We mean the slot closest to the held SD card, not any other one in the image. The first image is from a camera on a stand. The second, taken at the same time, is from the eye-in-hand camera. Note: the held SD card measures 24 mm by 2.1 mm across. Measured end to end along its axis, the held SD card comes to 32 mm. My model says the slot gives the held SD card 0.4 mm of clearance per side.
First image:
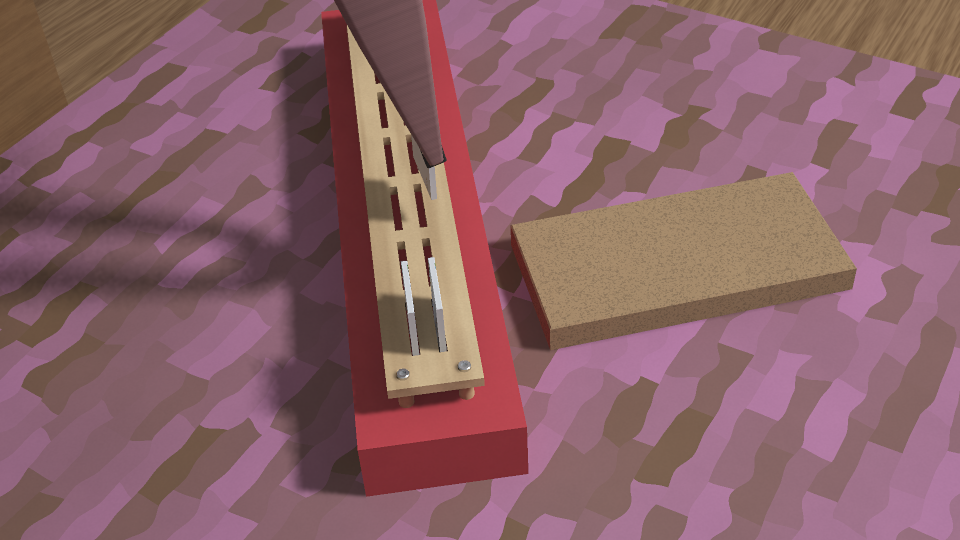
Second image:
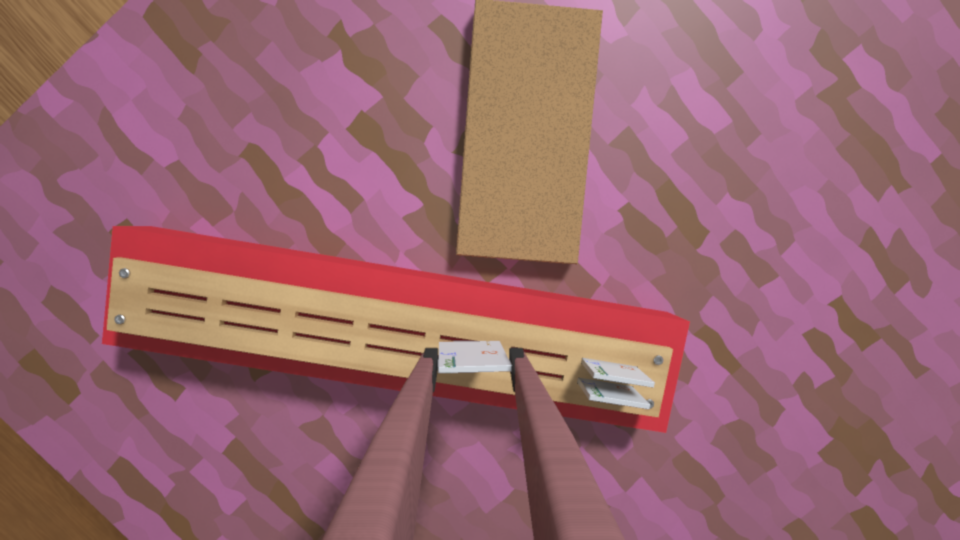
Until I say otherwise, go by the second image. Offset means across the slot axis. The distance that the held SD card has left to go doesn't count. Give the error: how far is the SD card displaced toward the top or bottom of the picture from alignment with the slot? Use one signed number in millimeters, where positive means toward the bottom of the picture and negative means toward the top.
-3 mm
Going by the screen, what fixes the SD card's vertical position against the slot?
Bring it lower
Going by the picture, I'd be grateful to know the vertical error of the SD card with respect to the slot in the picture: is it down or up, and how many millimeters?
Up, 3 mm
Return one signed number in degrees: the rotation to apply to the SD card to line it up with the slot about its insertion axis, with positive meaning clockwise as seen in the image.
9
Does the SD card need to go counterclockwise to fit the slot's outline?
No
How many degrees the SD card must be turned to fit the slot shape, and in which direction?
9° clockwise
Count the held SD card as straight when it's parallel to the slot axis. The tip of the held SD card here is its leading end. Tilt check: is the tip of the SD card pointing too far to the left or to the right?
left
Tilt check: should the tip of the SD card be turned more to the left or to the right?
right
